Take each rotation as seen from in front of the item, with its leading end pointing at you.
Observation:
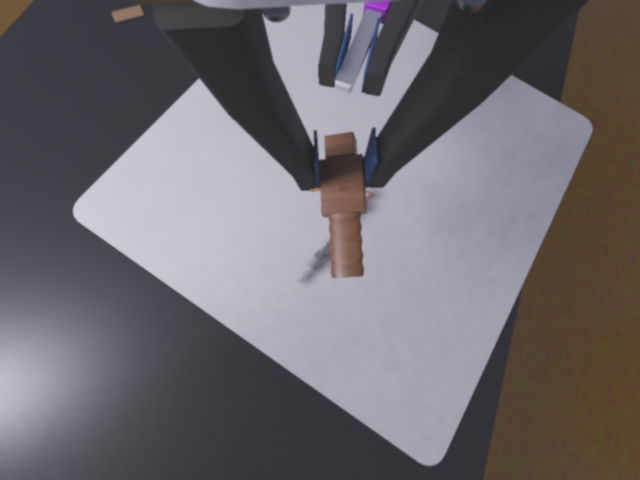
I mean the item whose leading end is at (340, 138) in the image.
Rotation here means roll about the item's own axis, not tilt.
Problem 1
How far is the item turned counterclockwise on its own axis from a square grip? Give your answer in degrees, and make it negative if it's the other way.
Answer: -14

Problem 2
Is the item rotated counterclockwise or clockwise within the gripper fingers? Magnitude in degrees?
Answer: 14° clockwise
